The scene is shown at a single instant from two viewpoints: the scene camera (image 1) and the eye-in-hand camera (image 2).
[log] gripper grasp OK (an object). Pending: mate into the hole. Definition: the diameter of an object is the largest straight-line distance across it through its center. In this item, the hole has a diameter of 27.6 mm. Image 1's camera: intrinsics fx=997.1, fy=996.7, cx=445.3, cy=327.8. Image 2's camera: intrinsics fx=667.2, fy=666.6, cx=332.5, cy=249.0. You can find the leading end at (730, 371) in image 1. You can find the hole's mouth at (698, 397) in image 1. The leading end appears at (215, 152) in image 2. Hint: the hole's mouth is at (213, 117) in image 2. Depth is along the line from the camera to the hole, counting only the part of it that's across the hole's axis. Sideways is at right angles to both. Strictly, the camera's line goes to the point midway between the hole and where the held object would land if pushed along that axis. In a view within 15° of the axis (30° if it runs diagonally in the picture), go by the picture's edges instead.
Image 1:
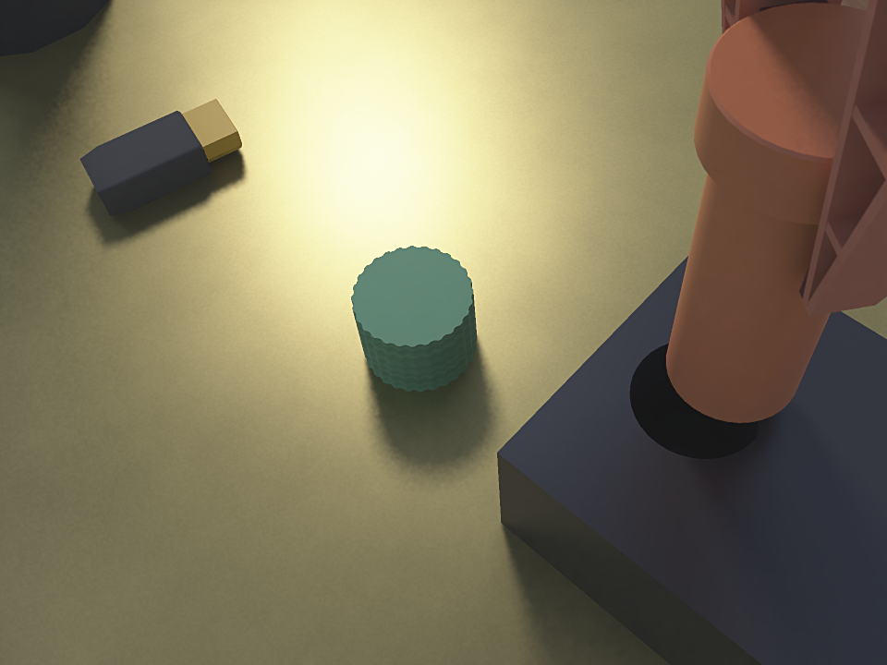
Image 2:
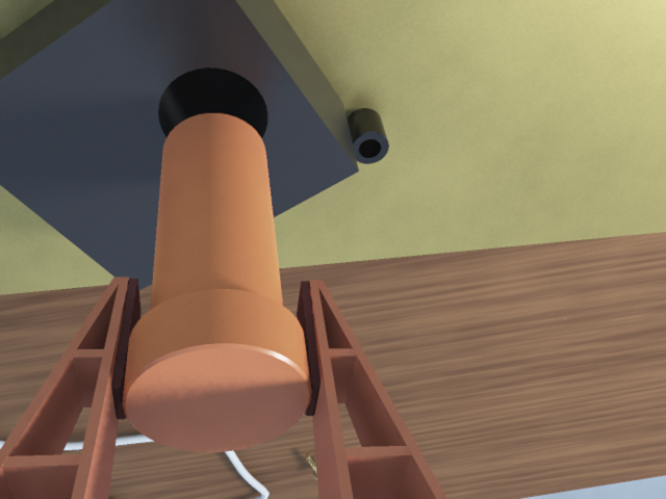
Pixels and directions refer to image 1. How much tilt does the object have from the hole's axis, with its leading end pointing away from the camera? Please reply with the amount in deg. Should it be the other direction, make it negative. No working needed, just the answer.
-2
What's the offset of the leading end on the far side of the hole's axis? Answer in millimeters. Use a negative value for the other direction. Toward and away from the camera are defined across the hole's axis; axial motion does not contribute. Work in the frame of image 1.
3.3
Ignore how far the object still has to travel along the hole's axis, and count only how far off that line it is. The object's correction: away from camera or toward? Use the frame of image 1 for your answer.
Toward the camera.
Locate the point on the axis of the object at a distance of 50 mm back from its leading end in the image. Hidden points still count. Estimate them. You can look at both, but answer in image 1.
(786, 200)
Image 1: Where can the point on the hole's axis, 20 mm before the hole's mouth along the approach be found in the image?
(714, 345)
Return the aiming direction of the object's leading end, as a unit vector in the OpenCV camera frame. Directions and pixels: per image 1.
[0.06, 0.57, 0.82]
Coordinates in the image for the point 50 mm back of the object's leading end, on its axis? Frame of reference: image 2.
(217, 298)
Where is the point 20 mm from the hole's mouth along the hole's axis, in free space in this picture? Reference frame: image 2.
(211, 162)
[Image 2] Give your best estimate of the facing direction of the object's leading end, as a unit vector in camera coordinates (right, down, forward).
[-0.14, -0.68, 0.72]
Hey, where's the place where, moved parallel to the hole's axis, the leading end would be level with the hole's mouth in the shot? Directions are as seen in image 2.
(215, 135)
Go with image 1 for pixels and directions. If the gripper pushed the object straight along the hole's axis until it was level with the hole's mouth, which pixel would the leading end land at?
(723, 390)
